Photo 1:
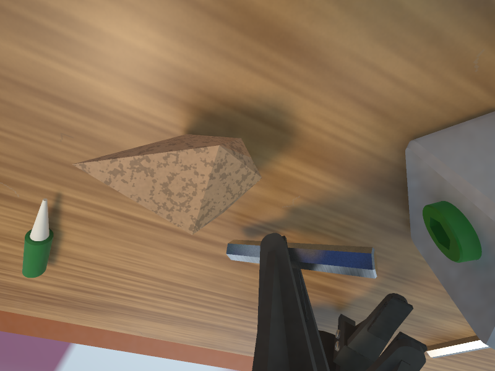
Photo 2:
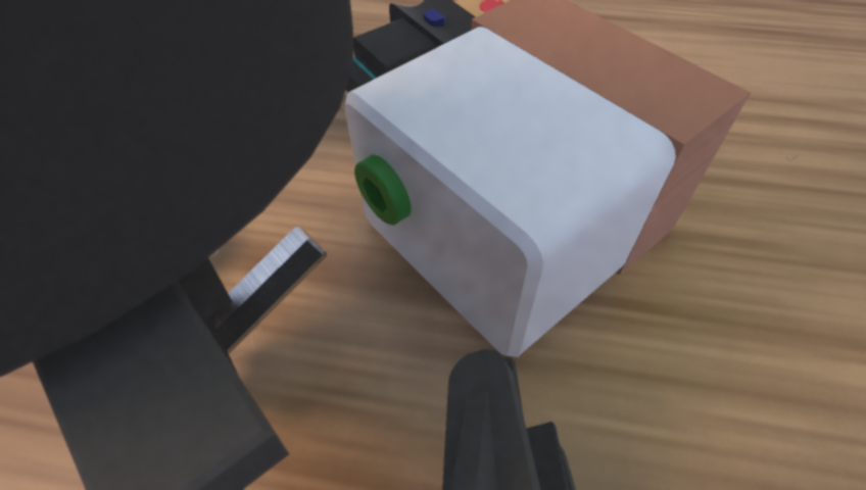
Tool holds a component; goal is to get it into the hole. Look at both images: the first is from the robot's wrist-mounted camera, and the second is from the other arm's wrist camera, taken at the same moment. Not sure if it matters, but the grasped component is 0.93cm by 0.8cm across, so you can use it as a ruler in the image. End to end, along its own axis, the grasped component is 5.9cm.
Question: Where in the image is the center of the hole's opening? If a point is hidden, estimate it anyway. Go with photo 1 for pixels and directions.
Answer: [439, 232]

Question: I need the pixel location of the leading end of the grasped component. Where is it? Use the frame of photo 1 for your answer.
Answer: [375, 262]

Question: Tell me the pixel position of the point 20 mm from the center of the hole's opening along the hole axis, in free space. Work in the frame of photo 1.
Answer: [364, 249]

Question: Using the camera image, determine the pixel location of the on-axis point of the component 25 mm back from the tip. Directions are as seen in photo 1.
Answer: [299, 255]

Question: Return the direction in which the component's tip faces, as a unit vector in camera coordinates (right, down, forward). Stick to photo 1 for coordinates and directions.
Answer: [0.81, -0.11, -0.58]

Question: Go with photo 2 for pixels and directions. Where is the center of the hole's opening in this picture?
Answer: [374, 195]

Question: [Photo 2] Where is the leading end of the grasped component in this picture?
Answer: [313, 240]

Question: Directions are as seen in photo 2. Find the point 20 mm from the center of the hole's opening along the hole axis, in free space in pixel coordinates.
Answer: [299, 241]

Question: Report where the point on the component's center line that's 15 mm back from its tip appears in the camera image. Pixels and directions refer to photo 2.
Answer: [261, 291]

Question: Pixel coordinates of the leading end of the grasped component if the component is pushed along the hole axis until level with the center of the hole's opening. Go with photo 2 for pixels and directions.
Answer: [383, 196]

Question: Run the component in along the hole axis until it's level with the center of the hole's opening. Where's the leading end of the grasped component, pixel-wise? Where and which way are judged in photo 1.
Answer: [445, 248]

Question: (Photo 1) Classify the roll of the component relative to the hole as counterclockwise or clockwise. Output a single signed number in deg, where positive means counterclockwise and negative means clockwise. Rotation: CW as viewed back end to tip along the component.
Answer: 5

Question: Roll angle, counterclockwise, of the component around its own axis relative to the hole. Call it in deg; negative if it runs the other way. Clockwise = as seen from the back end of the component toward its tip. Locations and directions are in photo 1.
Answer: 5

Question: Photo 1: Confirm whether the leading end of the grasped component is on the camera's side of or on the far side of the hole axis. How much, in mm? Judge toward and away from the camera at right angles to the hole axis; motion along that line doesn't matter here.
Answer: 2.0 mm to the far side

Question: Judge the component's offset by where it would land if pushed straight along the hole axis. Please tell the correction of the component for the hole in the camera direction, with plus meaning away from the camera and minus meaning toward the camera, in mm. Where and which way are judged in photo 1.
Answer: -2.0 mm

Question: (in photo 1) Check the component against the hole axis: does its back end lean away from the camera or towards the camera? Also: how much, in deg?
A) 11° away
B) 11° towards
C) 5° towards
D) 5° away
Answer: A

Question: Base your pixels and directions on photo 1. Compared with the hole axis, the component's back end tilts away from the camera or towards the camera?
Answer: away

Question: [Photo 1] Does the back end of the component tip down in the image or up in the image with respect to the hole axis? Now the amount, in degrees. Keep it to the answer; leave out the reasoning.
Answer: 17° up

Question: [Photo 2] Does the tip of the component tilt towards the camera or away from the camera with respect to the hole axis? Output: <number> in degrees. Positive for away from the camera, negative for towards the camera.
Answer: -15

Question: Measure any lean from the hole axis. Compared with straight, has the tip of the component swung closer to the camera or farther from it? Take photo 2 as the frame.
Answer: closer

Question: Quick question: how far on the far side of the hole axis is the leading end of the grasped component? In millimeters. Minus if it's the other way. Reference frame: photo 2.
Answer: -4.6

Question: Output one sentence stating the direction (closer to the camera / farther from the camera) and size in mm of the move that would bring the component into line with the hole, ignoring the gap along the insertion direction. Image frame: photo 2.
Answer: Move it 4.6 mm farther from the camera.

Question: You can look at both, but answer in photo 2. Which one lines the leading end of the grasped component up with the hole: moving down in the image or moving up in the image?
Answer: up

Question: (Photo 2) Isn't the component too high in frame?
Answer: No
